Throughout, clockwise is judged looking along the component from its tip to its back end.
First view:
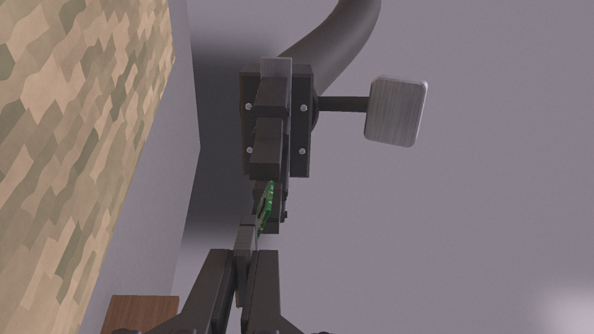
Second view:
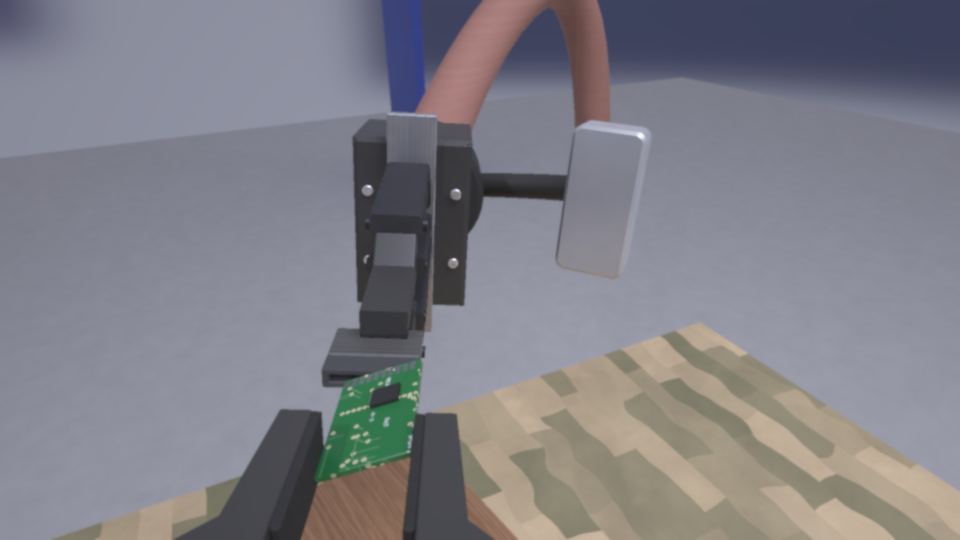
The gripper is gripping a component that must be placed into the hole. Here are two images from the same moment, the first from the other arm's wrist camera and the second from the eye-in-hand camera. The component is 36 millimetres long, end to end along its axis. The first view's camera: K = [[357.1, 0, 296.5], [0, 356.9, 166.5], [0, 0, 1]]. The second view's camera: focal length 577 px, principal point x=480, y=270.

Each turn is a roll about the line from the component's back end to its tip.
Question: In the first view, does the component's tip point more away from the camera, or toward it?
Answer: Toward
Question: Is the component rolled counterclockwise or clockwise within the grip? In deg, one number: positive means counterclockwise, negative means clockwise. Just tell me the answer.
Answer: -21
